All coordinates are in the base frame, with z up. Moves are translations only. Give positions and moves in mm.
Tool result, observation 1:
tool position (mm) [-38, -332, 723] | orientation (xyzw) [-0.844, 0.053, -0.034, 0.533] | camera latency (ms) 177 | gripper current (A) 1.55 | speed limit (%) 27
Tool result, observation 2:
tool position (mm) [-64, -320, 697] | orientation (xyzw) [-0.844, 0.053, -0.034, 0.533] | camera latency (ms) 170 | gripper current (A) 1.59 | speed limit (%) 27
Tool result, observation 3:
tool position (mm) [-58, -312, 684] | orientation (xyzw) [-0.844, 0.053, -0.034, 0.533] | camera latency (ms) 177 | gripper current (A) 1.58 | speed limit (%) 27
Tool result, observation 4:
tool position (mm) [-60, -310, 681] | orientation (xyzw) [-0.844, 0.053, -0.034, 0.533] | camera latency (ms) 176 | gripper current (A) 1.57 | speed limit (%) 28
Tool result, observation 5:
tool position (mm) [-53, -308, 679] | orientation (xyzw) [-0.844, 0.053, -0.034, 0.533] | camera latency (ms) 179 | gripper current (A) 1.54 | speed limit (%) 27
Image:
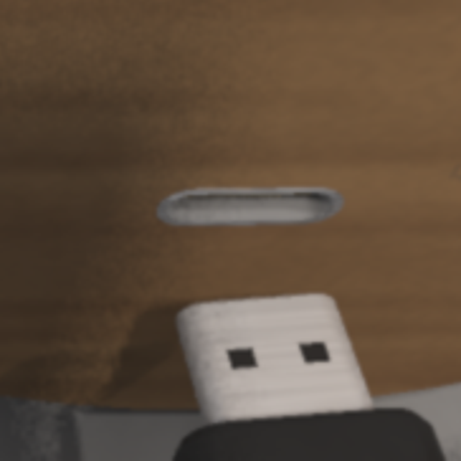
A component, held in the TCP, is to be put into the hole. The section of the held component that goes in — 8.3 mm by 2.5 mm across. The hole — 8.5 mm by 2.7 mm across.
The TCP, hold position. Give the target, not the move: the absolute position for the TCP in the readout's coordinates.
[-53, -308, 679]

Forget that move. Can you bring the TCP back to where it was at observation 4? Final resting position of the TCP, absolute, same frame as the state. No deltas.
[-60, -310, 681]

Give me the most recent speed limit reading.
27%
